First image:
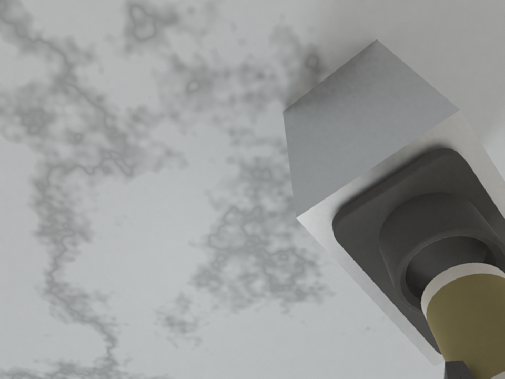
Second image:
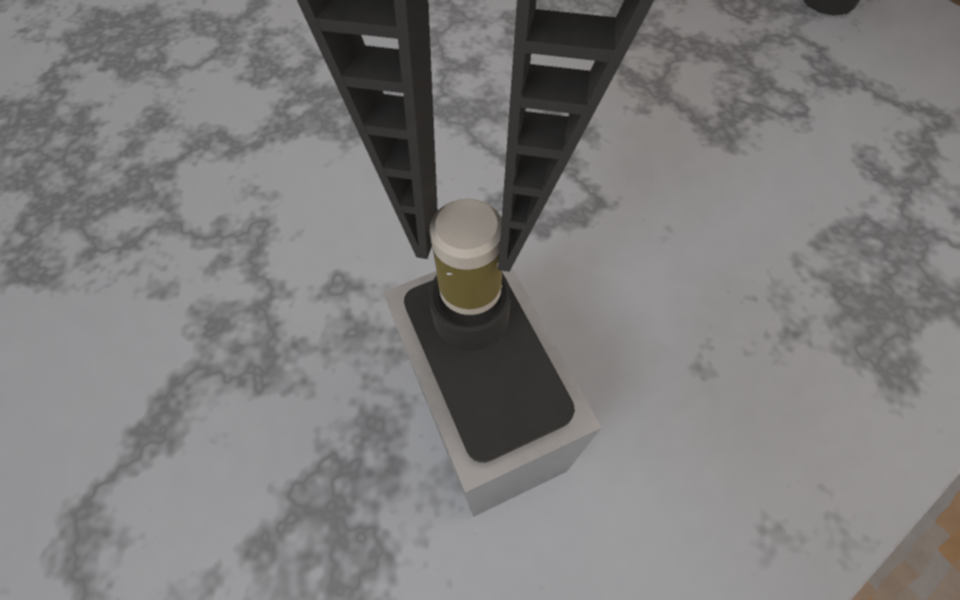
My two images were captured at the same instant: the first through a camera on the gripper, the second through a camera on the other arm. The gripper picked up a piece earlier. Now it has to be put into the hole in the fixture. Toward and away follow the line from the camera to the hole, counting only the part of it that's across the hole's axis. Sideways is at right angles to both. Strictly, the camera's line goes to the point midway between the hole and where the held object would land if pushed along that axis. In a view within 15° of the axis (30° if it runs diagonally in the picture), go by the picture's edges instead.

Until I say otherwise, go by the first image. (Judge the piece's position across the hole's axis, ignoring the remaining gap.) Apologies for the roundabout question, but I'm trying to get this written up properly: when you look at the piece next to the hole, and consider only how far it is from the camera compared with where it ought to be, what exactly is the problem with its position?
It's too far from the camera
